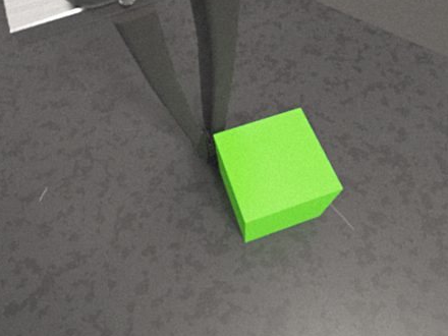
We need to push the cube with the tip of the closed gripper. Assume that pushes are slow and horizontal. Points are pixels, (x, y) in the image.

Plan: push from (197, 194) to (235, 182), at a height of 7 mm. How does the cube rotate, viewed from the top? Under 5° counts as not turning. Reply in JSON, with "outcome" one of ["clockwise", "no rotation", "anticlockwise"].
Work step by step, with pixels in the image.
In the image, it goes mostly right.
The center of mass is at (271, 179). Projected to the push's height, it's at (269, 189).
The push's line passes above the center of mass.
Pushing right, above the center of mass, turns it clockwise.
Answer: {"outcome": "clockwise"}
